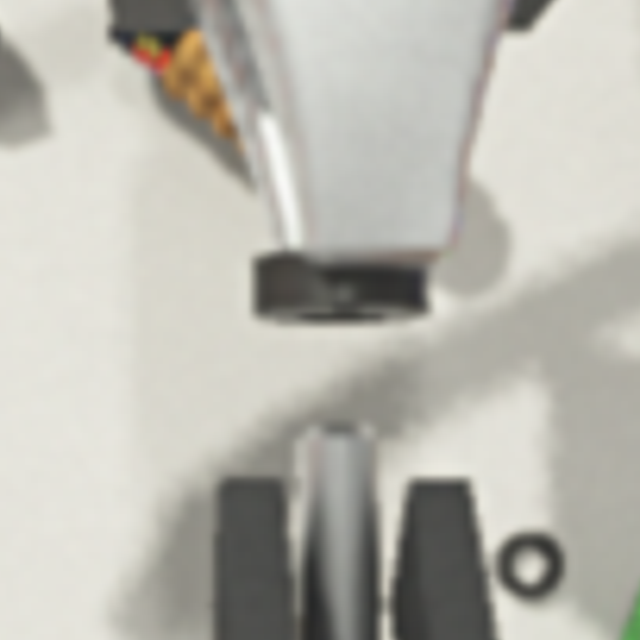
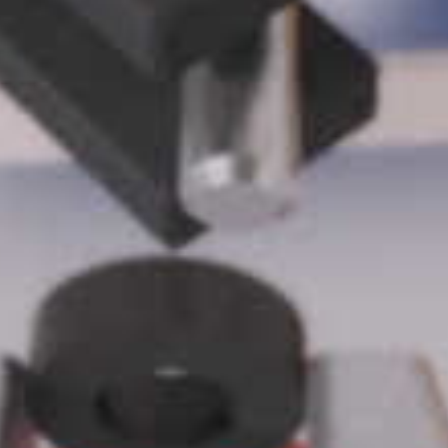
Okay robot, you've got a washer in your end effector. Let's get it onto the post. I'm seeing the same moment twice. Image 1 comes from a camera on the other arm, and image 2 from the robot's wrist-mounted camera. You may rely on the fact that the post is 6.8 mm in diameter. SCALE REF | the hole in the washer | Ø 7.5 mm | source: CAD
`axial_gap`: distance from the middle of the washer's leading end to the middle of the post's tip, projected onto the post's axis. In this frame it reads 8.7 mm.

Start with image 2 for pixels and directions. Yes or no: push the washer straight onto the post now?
No. Shift the washer 3.6 mm to the right. Then slide it straight on.
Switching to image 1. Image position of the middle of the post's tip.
[339, 425]
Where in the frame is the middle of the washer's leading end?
[341, 317]
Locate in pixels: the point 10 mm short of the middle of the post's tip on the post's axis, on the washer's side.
[337, 306]
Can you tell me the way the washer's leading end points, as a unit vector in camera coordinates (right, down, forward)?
[0.01, 1.00, -0.08]
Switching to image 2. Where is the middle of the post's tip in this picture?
[238, 207]
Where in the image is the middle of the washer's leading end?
[169, 334]
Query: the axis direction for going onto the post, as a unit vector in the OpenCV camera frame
[0.00, -0.84, 0.54]
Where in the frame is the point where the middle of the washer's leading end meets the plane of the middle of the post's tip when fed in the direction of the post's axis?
[173, 206]
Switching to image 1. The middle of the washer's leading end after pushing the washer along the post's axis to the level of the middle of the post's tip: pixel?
[342, 423]
